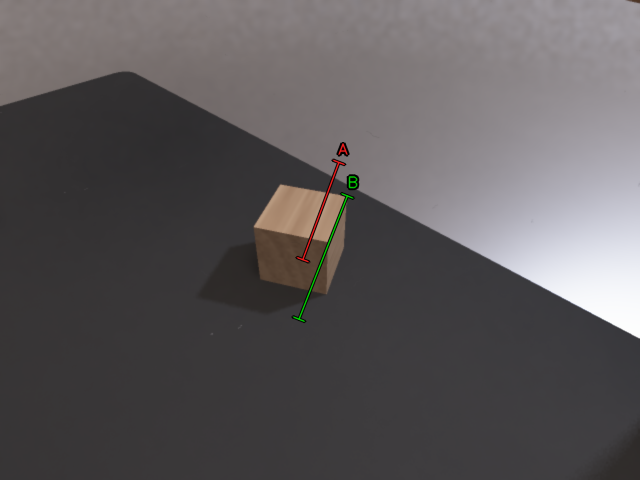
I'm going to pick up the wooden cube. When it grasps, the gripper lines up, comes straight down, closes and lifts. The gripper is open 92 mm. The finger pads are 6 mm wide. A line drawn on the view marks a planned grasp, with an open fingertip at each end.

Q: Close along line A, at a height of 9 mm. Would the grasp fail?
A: Yes.
